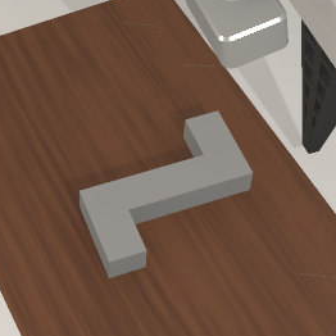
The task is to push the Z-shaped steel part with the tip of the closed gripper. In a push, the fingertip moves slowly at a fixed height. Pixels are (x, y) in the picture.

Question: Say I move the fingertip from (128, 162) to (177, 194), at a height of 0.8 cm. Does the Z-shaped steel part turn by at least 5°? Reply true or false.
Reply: false

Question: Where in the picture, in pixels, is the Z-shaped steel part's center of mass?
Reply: (166, 190)
